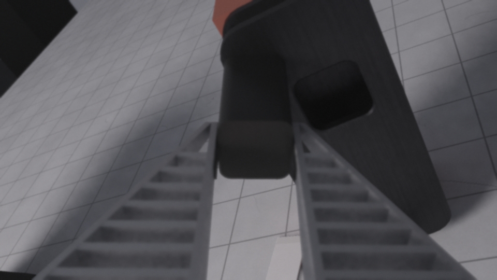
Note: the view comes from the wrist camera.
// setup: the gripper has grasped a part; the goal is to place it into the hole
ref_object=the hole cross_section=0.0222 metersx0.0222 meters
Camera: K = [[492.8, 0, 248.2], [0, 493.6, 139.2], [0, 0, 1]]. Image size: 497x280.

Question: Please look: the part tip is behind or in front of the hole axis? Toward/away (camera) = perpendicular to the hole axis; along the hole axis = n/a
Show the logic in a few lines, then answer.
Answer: Tip at (254, 83), hole at (334, 98)
Gap along the axis ≈ 0.2 mm
Pushed straight in, it lands at (254, 83)
Its miss has a component of 26.2 px toward the viewer
Scale that way ≈ 2.65 px/mm
Offset = 26.2 / 2.65 = 9.9 mm
So: in front

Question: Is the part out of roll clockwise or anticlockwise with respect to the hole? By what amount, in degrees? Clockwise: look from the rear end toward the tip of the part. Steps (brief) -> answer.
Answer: Across its tip, its midline runs from (224, 83) to (284, 83)
Matched to the hole, that would run from (228, 95) to (282, 71)
So it's rolled about 28° clockwise
So: clockwise, 28°
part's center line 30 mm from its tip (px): (255, 139)
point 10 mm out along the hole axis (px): (338, 115)
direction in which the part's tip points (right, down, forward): [0.01, -0.59, 0.80]
